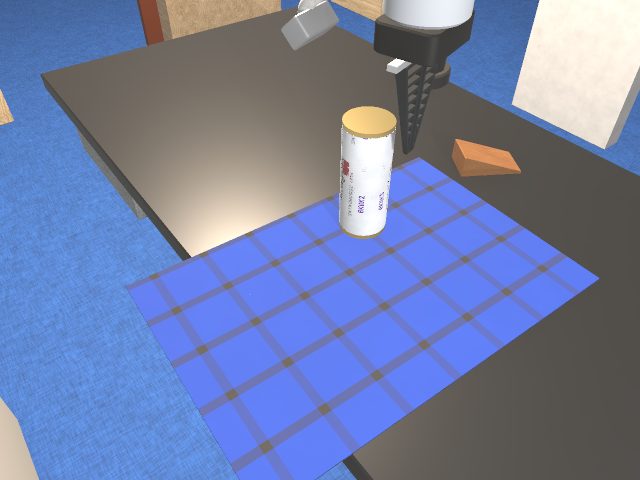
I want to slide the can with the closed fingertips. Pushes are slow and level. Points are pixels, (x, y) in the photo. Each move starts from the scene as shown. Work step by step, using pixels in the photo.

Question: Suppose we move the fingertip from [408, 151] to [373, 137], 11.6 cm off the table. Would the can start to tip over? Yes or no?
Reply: Center of mass: [365, 175]
The push is 11.6 cm up, and the edge of the base is 2.6 cm past the center of mass.
Tipping takes table friction over about 0.2, and most tables have more.
Answer: Yes

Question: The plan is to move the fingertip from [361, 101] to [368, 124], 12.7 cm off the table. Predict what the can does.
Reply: Center of mass: [365, 175]
The push is 12.7 cm up, and the edge of the base is 2.6 cm past the center of mass.
Tipping takes table friction over about 0.2, and most tables have more.
Answer: It starts to tip over.
